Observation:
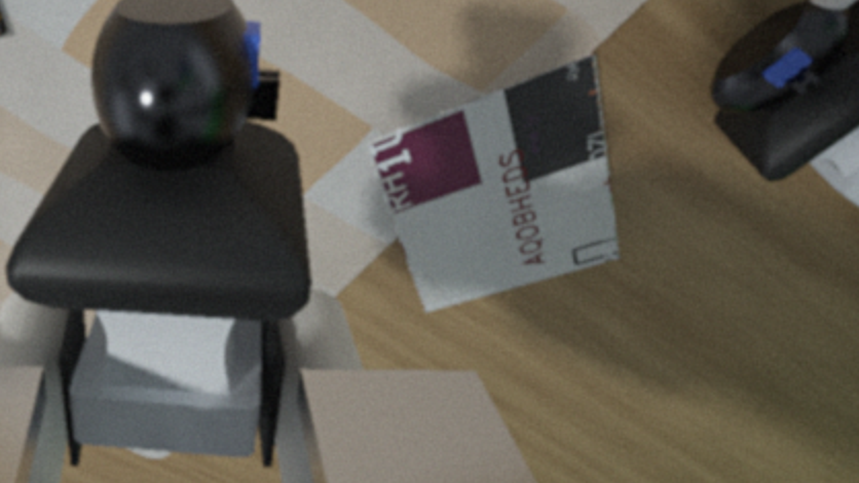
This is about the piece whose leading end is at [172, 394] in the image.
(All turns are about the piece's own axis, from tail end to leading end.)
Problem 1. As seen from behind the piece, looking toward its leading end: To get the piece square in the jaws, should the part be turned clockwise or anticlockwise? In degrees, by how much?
anticlockwise, 5.9°
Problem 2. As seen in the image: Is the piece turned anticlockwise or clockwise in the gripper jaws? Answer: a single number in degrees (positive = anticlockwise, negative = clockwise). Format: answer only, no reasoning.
-5.9
